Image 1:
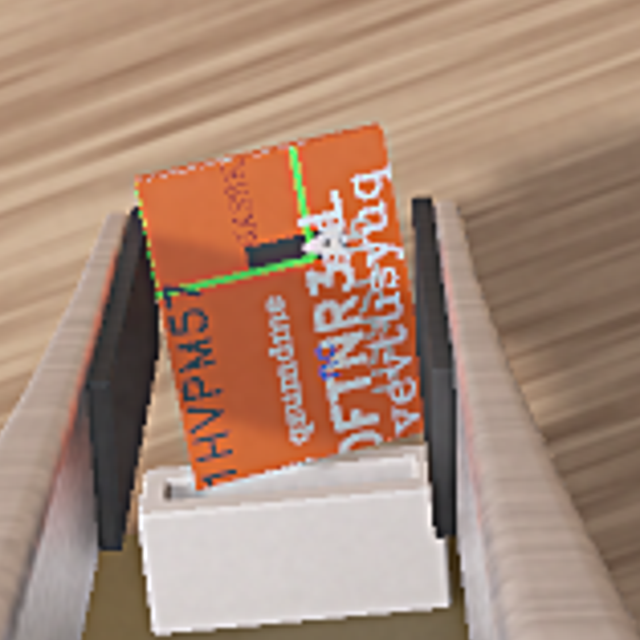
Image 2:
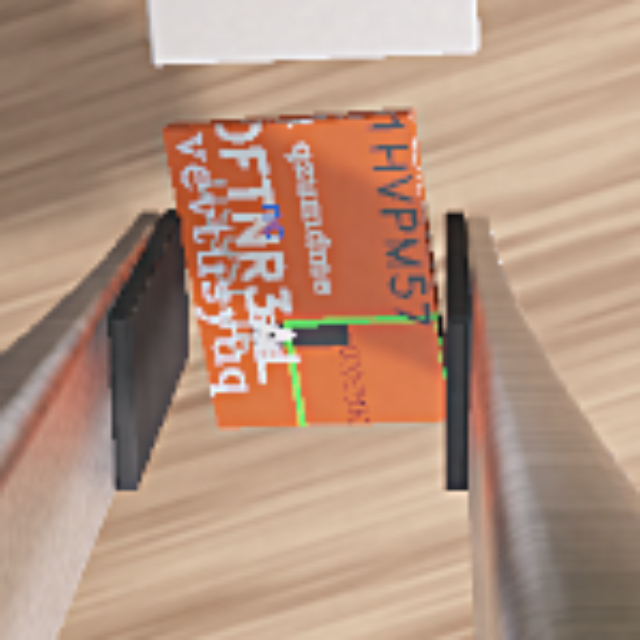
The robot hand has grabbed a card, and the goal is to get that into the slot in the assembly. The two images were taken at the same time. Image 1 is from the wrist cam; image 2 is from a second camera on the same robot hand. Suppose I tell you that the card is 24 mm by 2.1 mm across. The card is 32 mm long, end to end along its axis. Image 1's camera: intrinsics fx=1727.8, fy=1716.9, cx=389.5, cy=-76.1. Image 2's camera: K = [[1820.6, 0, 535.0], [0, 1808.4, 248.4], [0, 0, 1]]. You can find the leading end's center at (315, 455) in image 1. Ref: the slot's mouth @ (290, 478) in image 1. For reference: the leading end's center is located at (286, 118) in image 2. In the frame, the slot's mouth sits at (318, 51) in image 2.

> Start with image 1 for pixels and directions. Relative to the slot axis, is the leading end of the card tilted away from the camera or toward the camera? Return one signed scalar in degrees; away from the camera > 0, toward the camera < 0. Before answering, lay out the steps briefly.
Leading end at (315, 455)
30 mm back along its center line: (262, 171)
If it were straight, that would be at (286, 177)
The difference has a component of 9.7 px away from the camera
At about 4.14 px/mm, that's 9.7 / 4.14 = 2.3 mm
Its rear end leans asin(2.3 / 30) = 4° that way, so its leading end points toward the camera
So: -4
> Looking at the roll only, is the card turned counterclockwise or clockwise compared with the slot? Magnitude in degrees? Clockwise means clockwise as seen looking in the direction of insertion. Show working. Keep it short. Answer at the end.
Across its leading end, its midline runs from (195, 486) to (431, 425)
Matched to the slot, that would run from (195, 475) to (435, 436)
So it's rolled about 11° counterclockwise
So: 11° counterclockwise
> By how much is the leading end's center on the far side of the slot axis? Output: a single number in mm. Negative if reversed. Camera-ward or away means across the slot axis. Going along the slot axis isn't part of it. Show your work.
Image 1: leading end at (315, 455), slot at (290, 478)
Image 2: leading end at (286, 118), slot at (318, 51)
Let g be the gap along the axis, d the offset away from image 1's camera, and s the offset to the right in image 1
s ≈ 2.7 mm
In image 1 it looks 1.8 mm out along the axis: 0.84 g + 0.54 d = 1.8
In image 2 it looks 6.1 mm out along the axis: 0.98 g - 0.17 d - 0.03 s = 6.1
Solving: g = 5.4 mm, d = -5.1 mm
So: -5.1
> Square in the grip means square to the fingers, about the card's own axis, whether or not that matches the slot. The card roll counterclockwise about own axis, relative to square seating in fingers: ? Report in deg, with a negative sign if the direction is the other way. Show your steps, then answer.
Across its leading end, its midline runs from (195, 486) to (431, 425)
Square in the fingers, that would run from (195, 475) to (435, 436)
So it's rolled about 11° counterclockwise
So: 11
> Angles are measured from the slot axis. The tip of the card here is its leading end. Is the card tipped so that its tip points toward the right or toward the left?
Its tip points toward the right.
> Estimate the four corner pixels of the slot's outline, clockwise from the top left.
(169, 480), (411, 458), (413, 475), (167, 498)
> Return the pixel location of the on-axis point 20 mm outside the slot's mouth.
(271, 302)
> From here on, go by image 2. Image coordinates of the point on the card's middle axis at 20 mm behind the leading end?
(318, 311)
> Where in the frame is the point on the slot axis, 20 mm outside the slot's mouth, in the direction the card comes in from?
(331, 250)
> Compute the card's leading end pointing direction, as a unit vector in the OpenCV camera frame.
[-0.10, -0.93, -0.36]
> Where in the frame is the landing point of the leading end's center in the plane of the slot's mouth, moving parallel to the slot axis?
(282, 62)
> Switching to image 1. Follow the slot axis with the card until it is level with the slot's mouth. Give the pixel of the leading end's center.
(319, 503)
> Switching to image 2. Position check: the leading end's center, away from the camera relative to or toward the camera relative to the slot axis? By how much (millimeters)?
4.6 mm toward
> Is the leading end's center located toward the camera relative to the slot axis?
yes
